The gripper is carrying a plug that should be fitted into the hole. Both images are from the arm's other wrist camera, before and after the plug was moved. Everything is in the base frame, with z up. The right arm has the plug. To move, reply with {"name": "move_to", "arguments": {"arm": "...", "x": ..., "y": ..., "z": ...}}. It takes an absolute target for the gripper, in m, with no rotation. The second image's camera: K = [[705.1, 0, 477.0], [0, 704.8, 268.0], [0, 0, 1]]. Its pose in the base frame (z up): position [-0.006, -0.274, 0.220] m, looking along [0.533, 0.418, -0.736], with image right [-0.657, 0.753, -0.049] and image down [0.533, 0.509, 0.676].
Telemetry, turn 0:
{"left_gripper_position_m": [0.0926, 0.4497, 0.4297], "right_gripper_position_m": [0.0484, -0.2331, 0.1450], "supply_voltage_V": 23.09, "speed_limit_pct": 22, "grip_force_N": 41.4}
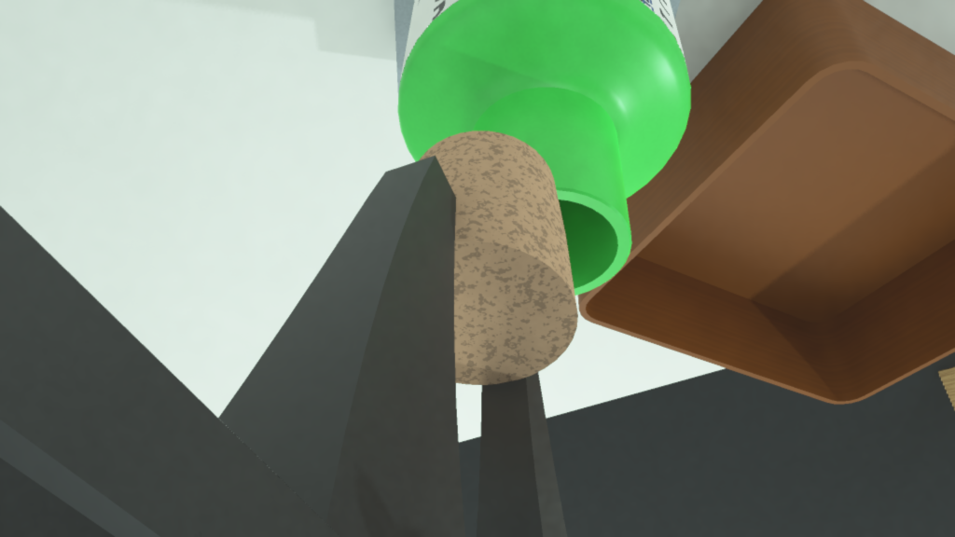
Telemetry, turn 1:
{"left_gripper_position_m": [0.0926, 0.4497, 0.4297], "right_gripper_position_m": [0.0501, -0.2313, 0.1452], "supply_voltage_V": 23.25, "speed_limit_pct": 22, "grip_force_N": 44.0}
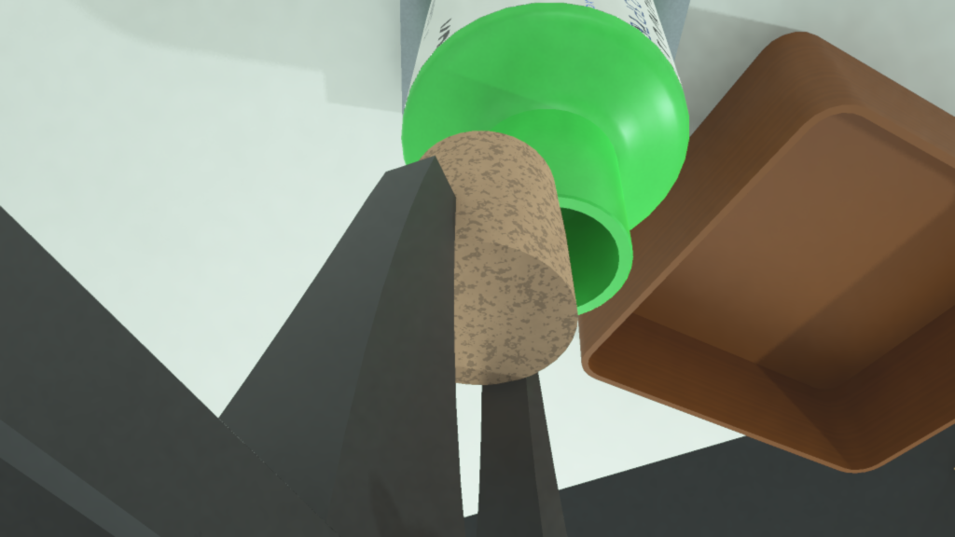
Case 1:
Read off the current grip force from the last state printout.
44.0 N

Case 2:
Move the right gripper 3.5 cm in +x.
{"name": "move_to", "arguments": {"arm": "right", "x": 0.0851, "y": -0.2313, "z": 0.1452}}
